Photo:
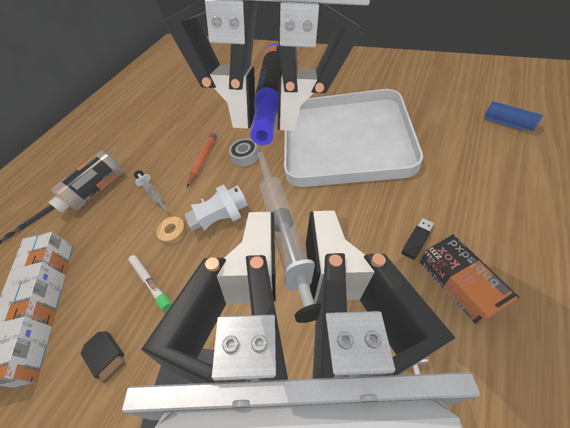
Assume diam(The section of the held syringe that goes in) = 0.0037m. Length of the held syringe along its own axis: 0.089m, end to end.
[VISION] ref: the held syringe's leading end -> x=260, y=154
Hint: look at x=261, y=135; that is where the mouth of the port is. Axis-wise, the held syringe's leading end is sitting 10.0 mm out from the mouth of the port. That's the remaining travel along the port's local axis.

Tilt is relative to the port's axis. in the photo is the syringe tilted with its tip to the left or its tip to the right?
left
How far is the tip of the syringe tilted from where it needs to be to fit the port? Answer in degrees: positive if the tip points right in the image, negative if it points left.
-18°
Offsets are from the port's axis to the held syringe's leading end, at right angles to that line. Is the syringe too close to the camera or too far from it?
Too far
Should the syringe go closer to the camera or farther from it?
Closer
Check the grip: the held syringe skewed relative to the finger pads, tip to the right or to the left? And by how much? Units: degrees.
left, 12°
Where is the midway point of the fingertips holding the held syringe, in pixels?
x=291, y=228
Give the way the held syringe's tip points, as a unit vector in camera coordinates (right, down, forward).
[-0.25, -0.75, 0.61]
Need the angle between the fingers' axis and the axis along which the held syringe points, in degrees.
12°
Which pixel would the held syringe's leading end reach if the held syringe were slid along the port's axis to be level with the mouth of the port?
x=262, y=142
